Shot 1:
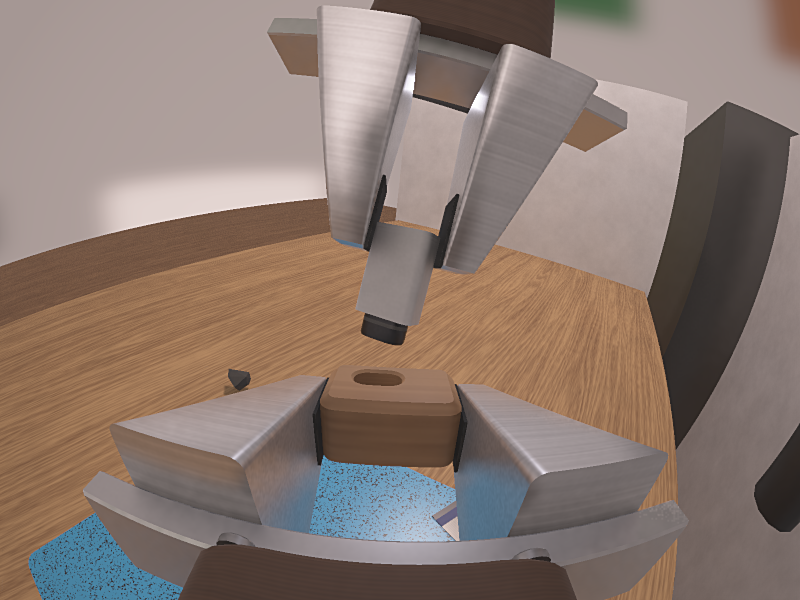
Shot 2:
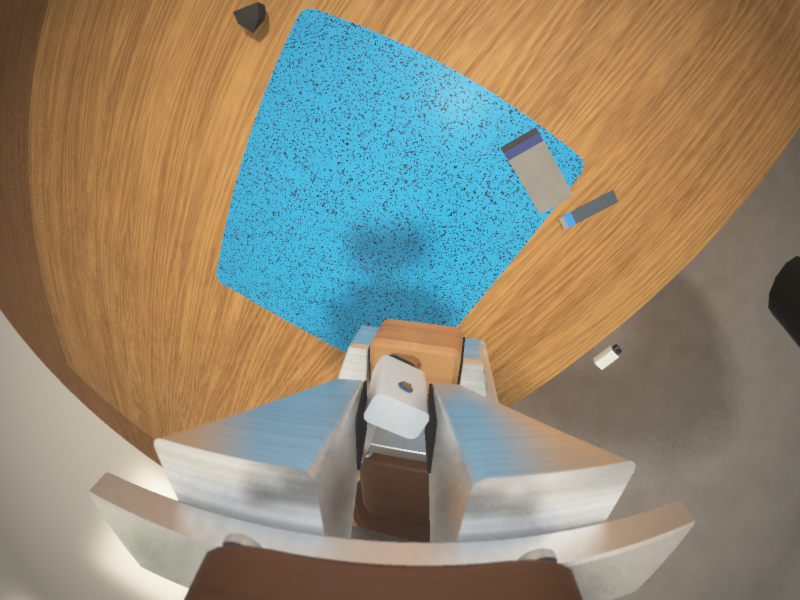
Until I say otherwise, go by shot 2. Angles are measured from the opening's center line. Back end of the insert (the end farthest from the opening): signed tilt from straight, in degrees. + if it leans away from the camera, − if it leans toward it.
-11°

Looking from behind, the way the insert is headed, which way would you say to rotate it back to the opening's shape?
Counterclockwise.

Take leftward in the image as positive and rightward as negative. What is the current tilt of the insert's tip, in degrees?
8°

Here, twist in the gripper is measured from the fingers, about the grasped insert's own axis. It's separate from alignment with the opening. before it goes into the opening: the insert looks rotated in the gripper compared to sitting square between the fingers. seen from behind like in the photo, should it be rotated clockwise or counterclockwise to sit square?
counterclockwise

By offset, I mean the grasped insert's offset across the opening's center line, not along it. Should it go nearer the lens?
No

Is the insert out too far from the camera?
No

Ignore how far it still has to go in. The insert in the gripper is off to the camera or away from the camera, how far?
To the camera, 4.4 mm.
